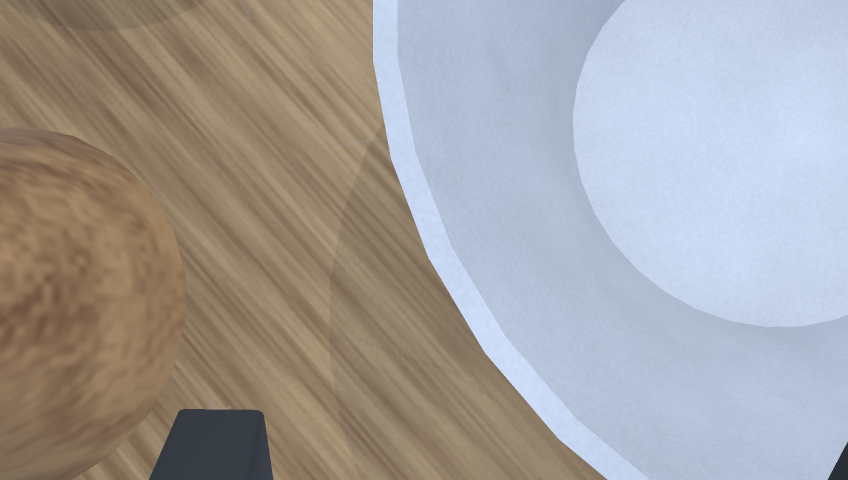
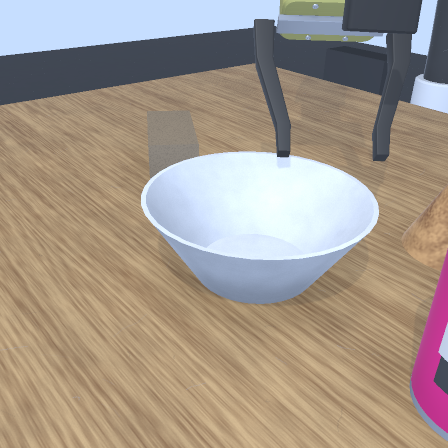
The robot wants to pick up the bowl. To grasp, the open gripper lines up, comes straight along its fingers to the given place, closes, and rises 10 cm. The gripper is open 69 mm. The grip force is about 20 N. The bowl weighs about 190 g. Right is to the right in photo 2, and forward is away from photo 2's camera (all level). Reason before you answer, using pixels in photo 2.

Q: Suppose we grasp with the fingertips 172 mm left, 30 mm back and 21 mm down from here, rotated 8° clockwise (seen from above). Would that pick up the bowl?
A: Open fingertips: (74, 185) and (158, 194)
Their height above the table: 49 mm
Way in: a finger hits the bowl at (171, 169).
Answer: No.
